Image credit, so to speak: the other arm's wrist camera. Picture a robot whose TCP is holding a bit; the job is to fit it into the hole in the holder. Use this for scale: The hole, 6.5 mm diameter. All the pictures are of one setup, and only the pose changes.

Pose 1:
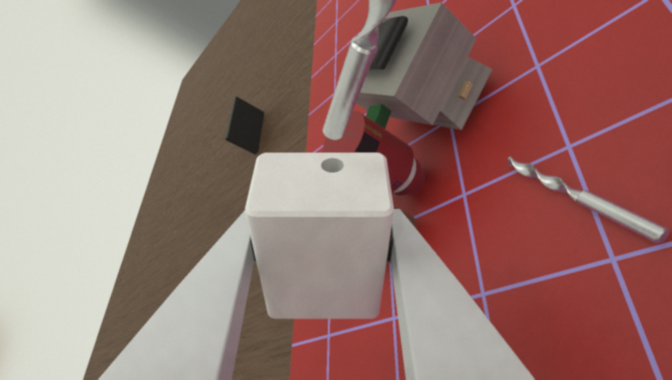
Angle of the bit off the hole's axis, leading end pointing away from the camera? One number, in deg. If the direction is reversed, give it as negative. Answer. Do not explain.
15.3
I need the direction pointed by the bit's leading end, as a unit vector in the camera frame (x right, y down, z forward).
[-0.24, 0.51, 0.83]
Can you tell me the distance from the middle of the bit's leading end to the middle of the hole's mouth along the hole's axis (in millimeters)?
10

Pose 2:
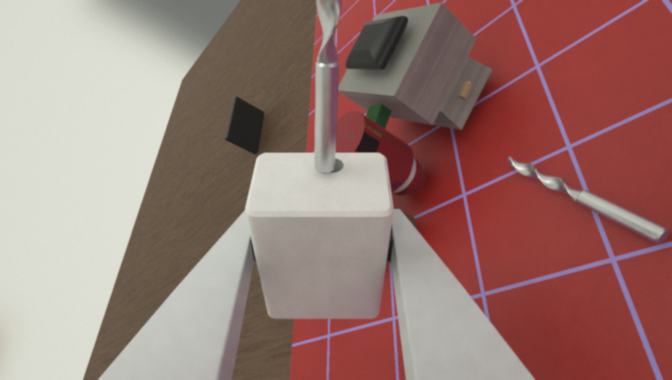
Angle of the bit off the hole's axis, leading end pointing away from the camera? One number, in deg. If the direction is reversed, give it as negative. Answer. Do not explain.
-9.0
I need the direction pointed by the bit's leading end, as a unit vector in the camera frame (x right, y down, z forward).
[-0.04, 0.83, 0.56]
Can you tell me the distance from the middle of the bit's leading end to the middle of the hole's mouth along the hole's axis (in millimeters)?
1

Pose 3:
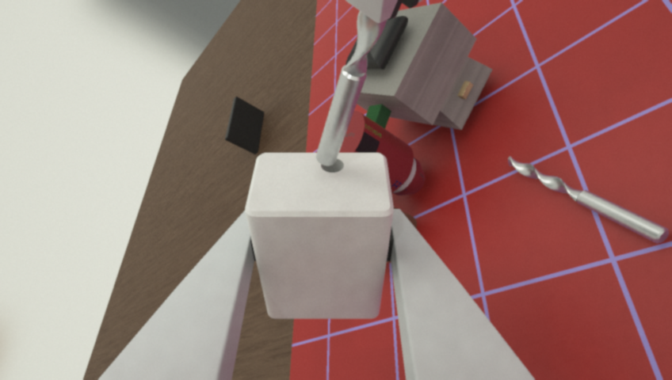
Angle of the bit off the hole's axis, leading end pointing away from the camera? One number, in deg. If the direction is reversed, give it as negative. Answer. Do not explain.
9.7
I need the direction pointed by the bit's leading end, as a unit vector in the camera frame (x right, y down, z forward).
[-0.24, 0.59, 0.77]
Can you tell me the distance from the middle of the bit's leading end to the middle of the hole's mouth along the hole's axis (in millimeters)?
3

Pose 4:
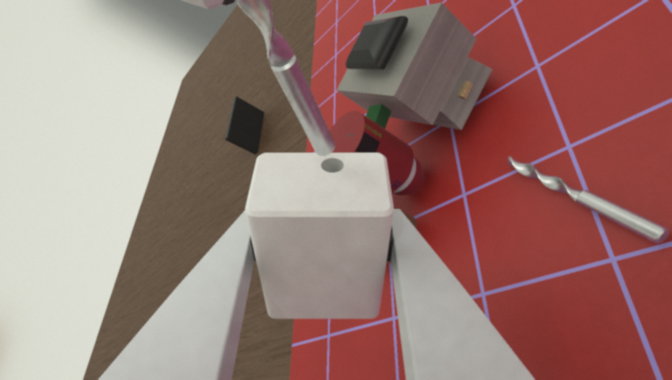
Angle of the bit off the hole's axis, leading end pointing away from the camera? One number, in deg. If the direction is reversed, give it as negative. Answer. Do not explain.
11.6
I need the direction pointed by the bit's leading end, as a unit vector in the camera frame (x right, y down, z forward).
[0.29, 0.55, 0.78]
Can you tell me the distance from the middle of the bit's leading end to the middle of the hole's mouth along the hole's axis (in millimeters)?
7
